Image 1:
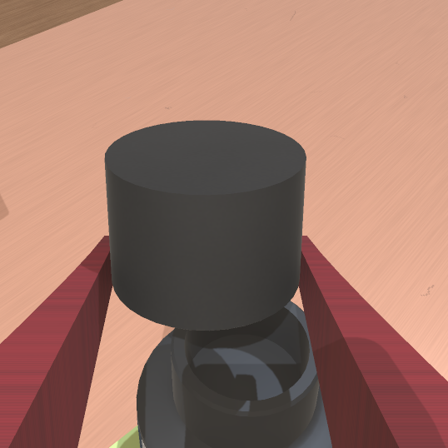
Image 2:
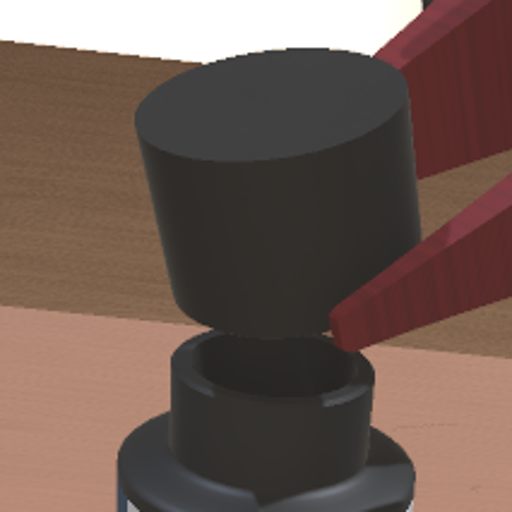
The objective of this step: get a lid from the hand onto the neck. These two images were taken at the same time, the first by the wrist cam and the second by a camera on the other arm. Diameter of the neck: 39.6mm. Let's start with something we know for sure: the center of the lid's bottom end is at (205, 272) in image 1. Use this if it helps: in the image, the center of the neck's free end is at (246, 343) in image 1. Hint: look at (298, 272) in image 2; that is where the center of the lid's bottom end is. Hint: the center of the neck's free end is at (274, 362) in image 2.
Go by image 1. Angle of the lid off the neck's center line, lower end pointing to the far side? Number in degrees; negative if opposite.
-14
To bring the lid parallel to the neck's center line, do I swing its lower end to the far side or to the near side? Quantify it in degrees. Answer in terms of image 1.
14° to the far side
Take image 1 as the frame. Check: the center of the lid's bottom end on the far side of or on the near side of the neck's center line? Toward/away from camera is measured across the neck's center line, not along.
far side
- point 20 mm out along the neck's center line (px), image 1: (249, 290)
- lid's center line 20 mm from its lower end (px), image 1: (205, 198)
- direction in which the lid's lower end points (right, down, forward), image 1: [0.00, 0.94, 0.33]
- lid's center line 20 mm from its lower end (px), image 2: (281, 167)
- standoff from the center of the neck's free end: 0.022 m
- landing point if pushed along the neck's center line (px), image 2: (290, 386)
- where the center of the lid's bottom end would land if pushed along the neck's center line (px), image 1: (205, 331)
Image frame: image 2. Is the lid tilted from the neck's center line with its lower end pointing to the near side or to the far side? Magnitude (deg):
9° to the far side
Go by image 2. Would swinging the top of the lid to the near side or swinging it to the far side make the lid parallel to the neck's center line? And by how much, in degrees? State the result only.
9° to the far side
